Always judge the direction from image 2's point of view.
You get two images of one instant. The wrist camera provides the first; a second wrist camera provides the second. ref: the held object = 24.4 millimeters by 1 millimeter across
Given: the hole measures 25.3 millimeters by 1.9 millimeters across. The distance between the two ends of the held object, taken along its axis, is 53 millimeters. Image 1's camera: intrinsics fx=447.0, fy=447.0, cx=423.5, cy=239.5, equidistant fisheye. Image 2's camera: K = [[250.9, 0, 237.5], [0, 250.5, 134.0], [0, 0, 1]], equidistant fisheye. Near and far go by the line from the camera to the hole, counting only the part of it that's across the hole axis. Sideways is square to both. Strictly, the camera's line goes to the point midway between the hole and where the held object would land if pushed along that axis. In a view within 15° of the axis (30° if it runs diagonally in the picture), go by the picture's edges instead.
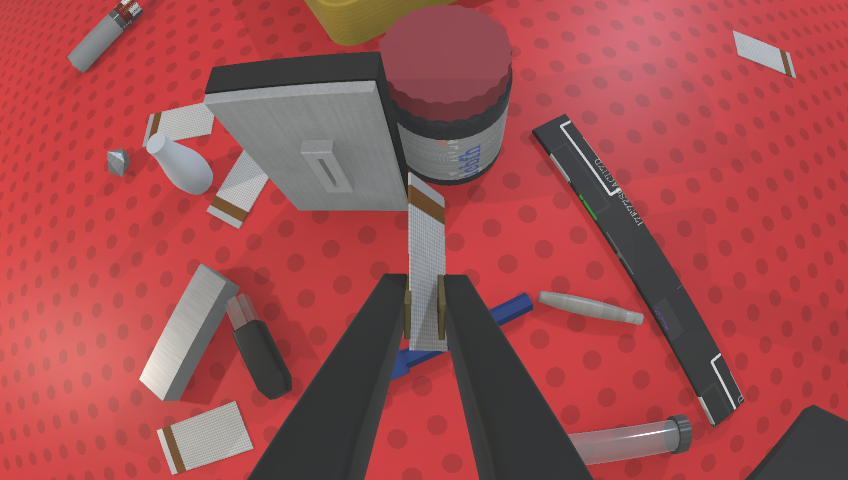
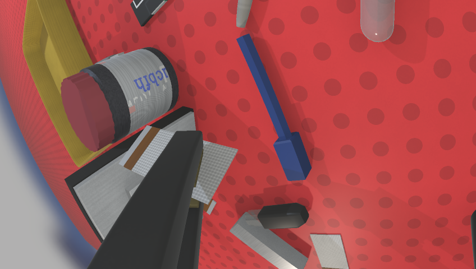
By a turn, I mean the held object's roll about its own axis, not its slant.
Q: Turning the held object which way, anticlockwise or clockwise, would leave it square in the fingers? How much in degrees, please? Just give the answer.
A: Clockwise, 27 deg

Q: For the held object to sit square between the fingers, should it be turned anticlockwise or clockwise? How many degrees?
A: Clockwise, 27 deg

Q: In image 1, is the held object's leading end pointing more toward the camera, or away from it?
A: Away
